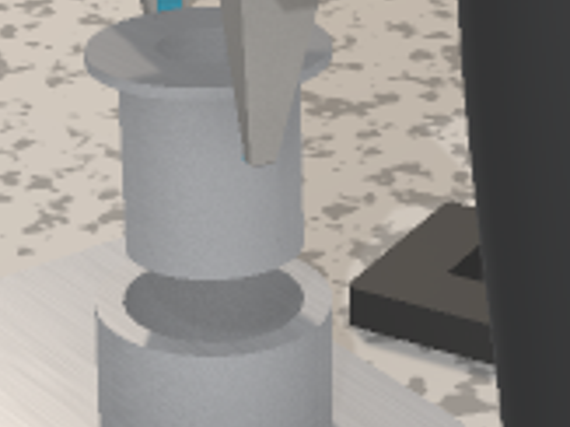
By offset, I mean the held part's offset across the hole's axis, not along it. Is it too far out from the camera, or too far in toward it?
Too far in toward the camera, 5 mm.
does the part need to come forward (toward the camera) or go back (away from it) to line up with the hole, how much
back, 5 mm
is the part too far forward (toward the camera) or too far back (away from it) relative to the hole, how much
too far forward, 5 mm
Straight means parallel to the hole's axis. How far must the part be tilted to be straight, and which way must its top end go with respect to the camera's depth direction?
4 degrees, top end toward the camera
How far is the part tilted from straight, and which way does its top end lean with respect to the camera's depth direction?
4 degrees, top end away from the camera
